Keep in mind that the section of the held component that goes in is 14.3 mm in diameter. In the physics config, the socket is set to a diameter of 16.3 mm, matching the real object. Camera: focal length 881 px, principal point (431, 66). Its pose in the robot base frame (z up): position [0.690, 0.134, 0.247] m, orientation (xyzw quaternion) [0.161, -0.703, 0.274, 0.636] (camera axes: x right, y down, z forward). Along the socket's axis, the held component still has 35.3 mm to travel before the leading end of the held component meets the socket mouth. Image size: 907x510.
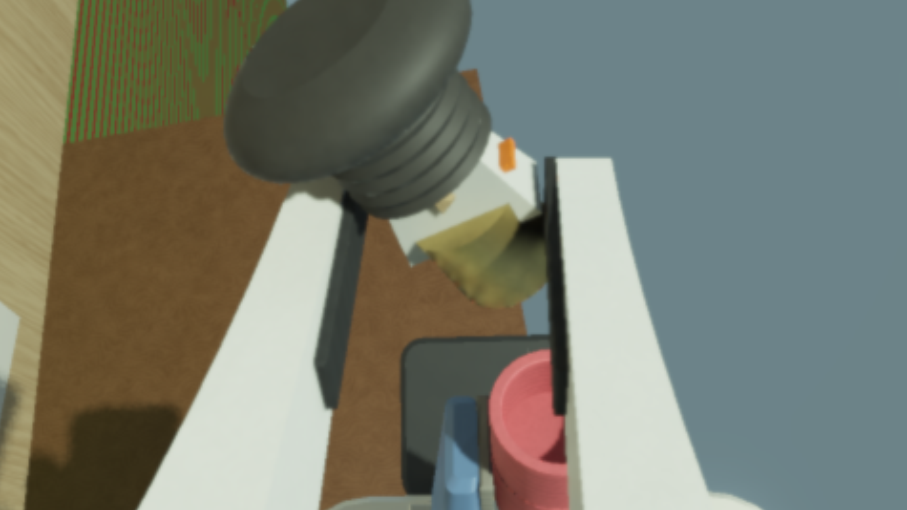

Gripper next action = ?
Swing the held component's back end 28.9 deg to the right, pivoting on its tip. Shift the held component 6.3 mm to the right and 1.4 mm away from the viewer. Then guide it straight in.

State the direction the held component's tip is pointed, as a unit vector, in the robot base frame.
[-0.87, 0.31, 0.38]

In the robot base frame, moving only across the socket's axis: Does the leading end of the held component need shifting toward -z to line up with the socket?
No

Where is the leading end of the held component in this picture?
(512, 259)

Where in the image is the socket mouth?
(557, 408)

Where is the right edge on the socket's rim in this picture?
(613, 412)

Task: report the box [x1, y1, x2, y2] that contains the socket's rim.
[501, 360, 613, 462]

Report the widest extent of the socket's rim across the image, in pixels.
113 px

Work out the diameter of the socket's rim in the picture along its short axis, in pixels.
101 px

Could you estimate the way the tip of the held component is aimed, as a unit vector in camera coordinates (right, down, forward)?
[0.54, 0.68, 0.50]

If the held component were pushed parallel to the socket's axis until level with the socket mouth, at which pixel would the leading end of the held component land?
(513, 414)
